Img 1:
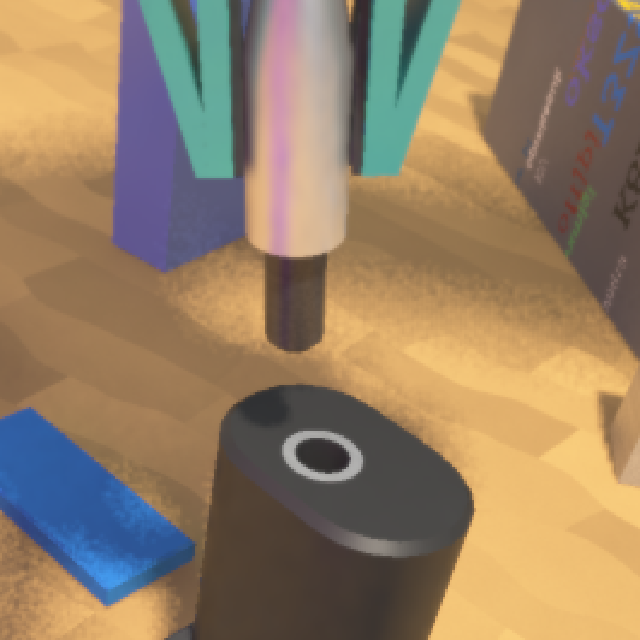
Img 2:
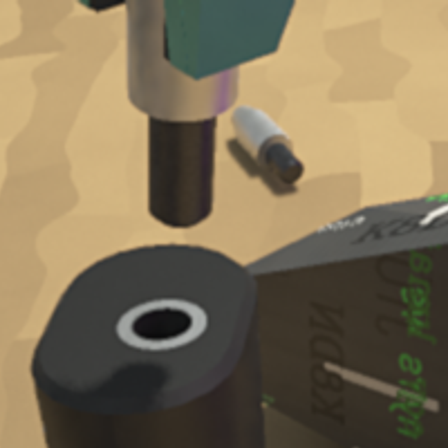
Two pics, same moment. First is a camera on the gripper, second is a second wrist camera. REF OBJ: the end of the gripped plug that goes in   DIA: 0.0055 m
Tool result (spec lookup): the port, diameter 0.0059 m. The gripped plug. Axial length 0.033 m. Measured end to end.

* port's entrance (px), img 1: (322, 455)
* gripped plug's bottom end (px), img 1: (294, 340)
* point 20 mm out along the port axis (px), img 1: (361, 278)
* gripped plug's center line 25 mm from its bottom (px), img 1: (298, 60)
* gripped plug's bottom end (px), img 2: (180, 215)
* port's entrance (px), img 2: (162, 324)
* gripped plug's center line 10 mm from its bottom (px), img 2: (182, 104)
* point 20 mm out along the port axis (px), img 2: (137, 118)
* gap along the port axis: 12.9 mm
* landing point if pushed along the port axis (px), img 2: (192, 345)
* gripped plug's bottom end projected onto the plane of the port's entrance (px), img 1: (274, 450)
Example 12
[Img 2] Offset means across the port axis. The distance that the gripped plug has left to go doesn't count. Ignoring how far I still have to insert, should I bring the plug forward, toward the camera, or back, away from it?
I should bring it back.
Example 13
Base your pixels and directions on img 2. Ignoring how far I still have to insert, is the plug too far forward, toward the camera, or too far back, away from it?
It's too far forward.
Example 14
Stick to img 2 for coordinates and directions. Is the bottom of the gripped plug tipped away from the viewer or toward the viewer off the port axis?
away
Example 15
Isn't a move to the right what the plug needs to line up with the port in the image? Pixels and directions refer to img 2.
No
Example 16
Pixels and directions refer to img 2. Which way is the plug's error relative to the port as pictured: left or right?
Right
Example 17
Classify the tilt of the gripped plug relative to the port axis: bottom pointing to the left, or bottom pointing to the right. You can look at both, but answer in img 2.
left
